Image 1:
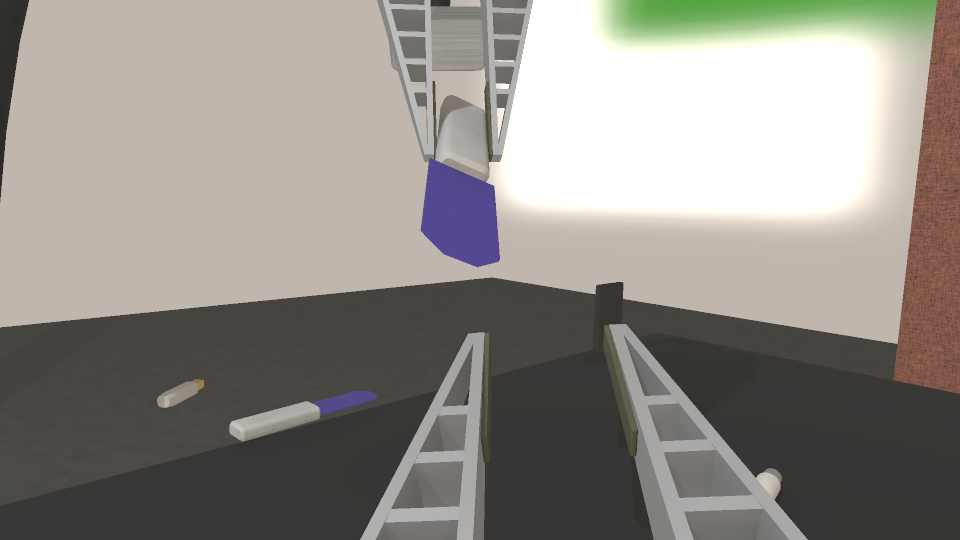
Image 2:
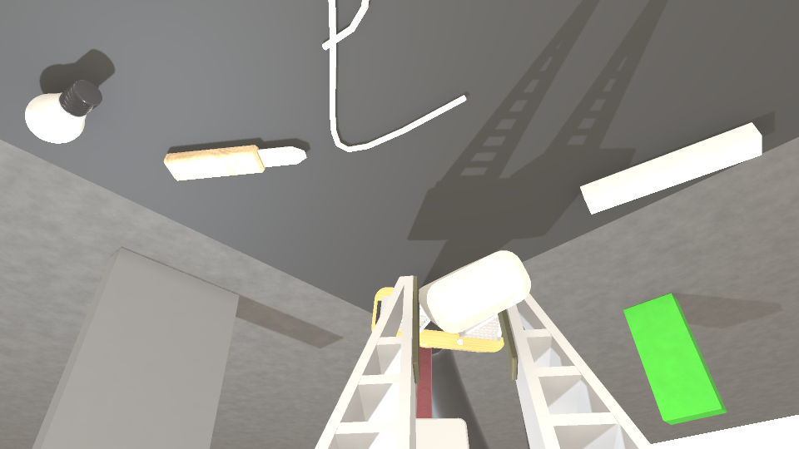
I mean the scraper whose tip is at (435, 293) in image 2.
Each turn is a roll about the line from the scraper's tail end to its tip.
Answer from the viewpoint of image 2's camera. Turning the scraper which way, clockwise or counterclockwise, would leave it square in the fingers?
clockwise
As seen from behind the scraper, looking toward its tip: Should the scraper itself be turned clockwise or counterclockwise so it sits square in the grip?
clockwise
